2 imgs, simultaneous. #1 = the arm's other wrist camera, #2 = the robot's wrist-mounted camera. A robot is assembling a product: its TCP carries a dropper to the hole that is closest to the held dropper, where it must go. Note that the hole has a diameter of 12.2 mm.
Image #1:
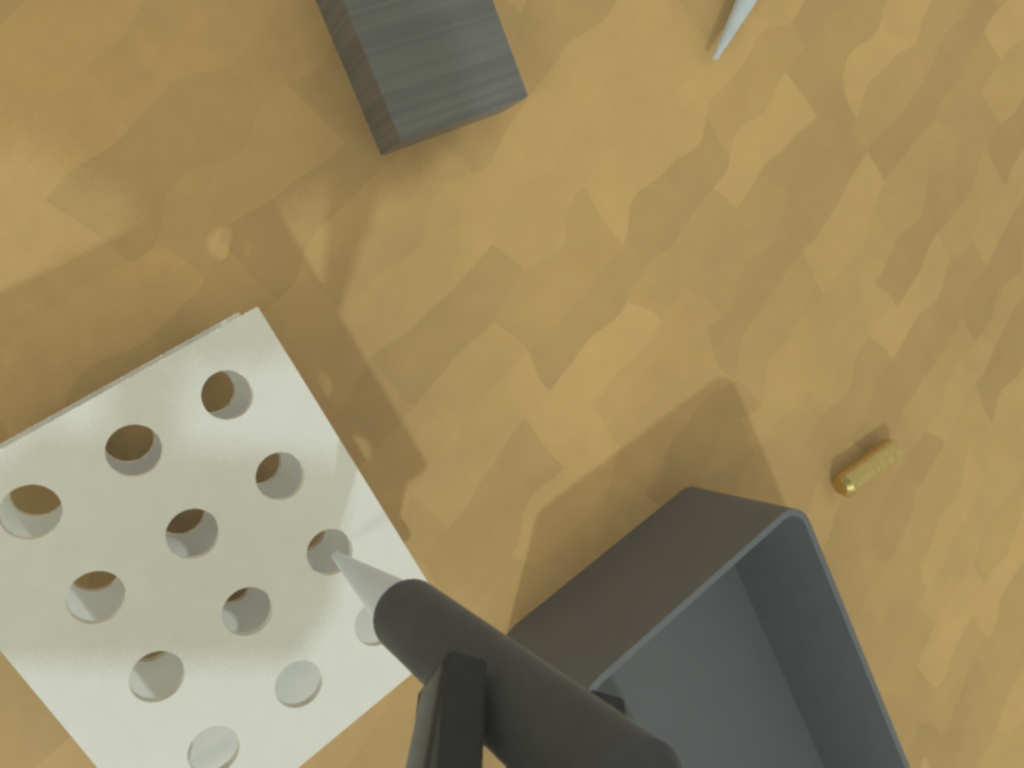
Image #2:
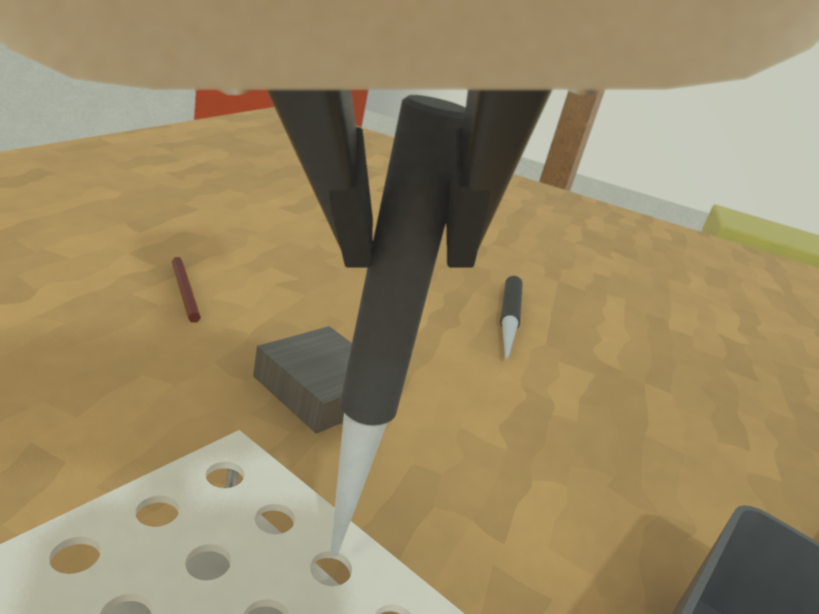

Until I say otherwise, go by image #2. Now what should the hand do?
It's lined up and straight, so guide it straight in.
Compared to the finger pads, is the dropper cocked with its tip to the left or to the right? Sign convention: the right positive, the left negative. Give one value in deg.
-12.4
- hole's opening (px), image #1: [330, 552]
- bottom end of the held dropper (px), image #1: [336, 556]
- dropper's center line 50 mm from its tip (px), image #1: [404, 611]
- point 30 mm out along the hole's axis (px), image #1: [365, 580]
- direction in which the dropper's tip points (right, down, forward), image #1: [-0.47, -0.03, 0.88]
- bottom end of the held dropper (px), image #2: [334, 553]
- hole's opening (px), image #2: [331, 568]
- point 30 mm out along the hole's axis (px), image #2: [349, 491]
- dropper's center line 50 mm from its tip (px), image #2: [366, 414]
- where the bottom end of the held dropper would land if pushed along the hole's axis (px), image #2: [330, 567]
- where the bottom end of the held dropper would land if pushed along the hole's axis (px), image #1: [330, 551]
